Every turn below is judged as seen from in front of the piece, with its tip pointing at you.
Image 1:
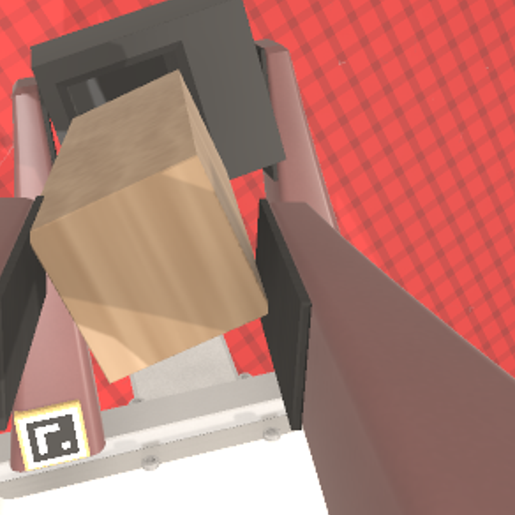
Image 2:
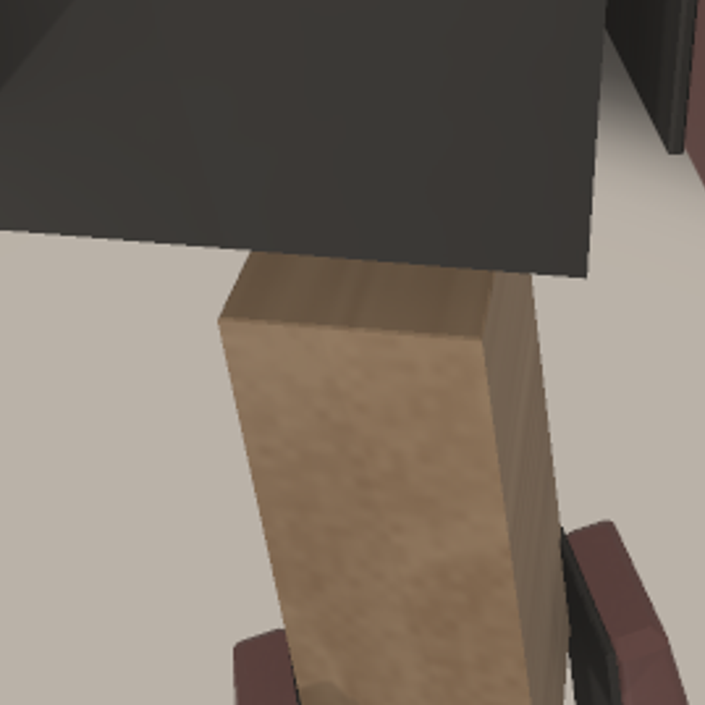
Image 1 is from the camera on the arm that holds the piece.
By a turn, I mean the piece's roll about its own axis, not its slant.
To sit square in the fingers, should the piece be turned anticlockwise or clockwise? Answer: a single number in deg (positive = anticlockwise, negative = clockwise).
26.7

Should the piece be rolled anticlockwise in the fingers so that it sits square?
Yes
